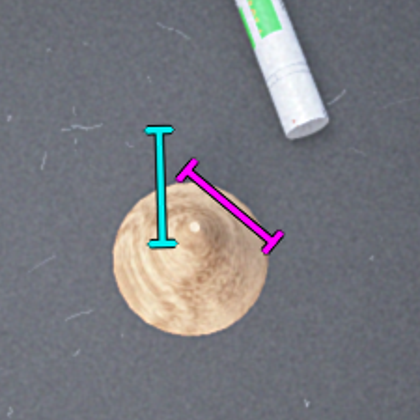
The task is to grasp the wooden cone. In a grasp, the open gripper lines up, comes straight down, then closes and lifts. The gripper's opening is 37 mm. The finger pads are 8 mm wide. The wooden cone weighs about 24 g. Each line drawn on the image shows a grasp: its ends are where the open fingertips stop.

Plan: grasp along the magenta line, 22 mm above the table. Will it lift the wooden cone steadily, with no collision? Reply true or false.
false
